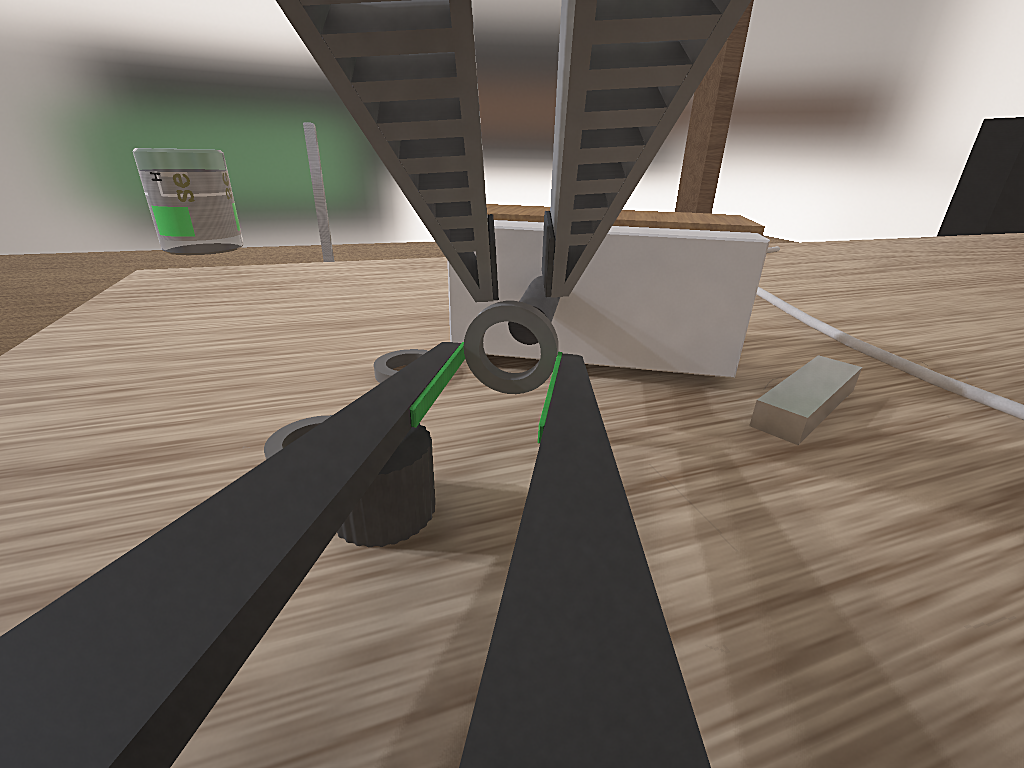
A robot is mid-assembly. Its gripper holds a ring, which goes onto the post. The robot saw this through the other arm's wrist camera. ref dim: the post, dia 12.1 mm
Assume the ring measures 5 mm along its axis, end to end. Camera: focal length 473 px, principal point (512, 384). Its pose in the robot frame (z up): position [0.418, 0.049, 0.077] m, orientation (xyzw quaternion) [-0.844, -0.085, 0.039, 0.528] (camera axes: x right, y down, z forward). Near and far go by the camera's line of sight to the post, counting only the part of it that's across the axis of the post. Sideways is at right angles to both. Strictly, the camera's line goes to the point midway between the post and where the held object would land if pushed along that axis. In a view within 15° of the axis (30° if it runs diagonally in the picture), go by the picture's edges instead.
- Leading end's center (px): (512, 345)
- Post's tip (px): (528, 325)
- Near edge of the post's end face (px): (537, 307)
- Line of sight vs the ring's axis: 23 degrees
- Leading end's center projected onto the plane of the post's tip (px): (516, 337)
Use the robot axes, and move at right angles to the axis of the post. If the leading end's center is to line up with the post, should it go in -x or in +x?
+x
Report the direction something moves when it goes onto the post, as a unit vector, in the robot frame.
[0.00, 1.00, 0.00]
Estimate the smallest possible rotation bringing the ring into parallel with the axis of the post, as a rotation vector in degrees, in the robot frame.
[0, 0, 0]
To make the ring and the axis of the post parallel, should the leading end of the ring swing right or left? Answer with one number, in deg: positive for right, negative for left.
0
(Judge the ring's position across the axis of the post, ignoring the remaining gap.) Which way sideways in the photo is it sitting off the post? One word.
left
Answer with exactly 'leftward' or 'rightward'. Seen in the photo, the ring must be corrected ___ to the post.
rightward
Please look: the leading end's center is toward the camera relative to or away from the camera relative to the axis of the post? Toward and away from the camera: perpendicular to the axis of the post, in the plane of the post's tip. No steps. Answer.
Away
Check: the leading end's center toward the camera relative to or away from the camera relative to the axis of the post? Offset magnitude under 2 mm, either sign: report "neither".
Away
